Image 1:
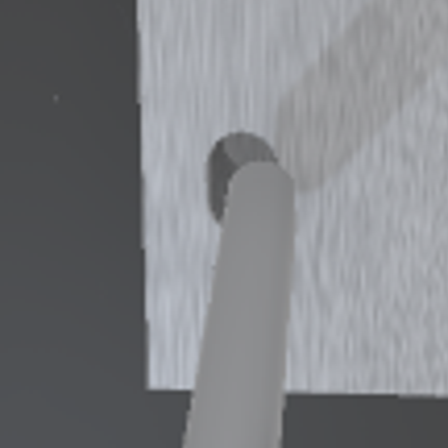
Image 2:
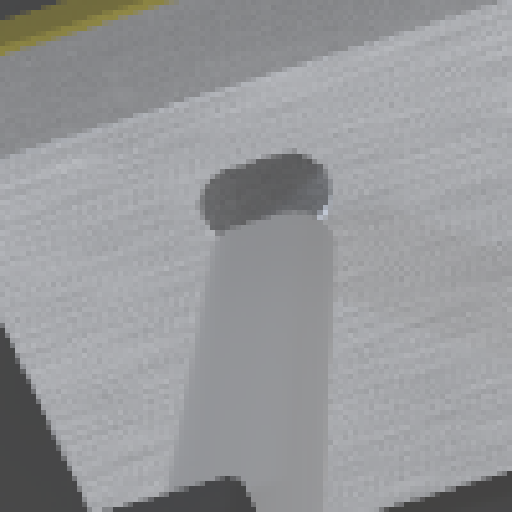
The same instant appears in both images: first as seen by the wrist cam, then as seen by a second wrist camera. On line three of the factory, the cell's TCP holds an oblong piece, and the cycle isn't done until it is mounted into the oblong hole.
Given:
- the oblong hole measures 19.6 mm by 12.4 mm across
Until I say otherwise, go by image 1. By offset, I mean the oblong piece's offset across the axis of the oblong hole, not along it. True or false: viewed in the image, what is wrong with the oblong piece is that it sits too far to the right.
True
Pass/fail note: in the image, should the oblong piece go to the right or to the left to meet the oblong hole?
To the left
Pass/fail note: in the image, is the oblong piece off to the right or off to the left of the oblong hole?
Off to the right
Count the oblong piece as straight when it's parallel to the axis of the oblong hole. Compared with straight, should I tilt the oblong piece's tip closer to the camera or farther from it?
Farther from the camera.
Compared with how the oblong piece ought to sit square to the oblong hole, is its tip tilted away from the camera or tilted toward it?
Toward it
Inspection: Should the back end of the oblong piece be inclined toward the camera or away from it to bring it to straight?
The back end should be inclined 7° toward the camera.
